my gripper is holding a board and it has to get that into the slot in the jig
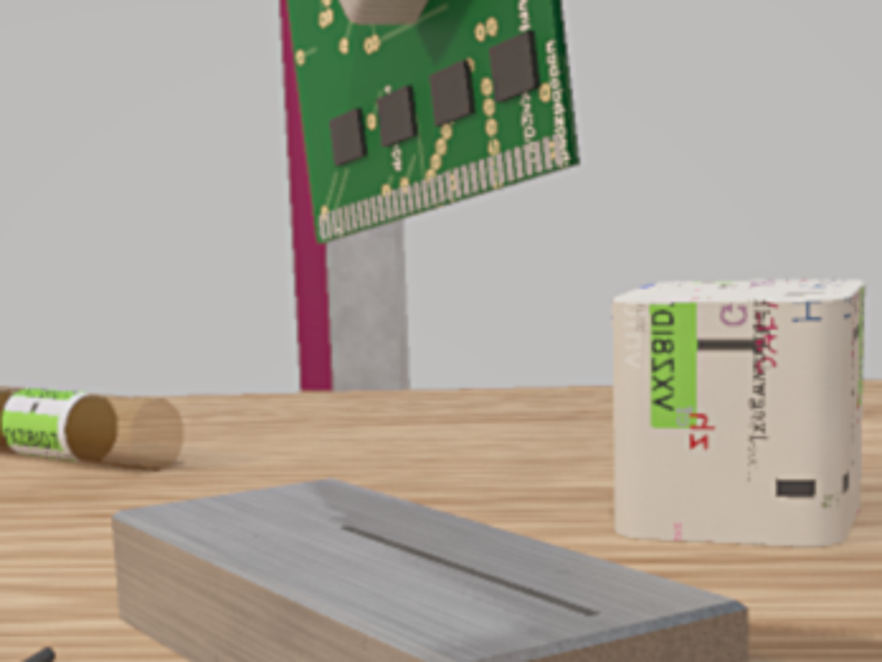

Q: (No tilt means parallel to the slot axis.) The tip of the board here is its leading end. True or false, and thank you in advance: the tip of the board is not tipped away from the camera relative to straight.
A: True
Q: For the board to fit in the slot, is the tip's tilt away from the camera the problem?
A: No
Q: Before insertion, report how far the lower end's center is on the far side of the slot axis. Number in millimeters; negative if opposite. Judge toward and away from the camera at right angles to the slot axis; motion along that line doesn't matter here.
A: -1.0
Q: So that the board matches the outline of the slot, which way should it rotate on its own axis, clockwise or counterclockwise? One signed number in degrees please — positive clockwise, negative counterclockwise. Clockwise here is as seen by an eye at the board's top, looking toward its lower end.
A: 0
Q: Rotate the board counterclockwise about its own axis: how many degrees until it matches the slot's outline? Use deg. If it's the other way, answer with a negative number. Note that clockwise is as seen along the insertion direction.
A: 0
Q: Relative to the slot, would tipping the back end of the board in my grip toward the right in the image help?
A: Yes
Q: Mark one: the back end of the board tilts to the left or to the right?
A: left
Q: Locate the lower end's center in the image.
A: [431, 209]
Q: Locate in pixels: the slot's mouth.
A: [454, 565]
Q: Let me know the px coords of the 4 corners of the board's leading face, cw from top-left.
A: [320, 242], [564, 167], [574, 167], [329, 242]
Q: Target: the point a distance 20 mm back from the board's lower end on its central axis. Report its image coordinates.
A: [414, 60]
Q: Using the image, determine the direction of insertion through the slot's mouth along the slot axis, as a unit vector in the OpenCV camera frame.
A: [0.04, 0.98, 0.21]
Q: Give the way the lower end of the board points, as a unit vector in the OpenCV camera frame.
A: [0.12, 0.99, 0.07]
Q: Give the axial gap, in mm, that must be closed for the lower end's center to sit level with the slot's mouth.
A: 50.1 mm
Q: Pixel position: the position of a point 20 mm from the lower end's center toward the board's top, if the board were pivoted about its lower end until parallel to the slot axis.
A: [426, 56]
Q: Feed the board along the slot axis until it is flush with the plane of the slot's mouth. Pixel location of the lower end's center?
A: [444, 567]
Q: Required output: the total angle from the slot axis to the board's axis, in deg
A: 9°
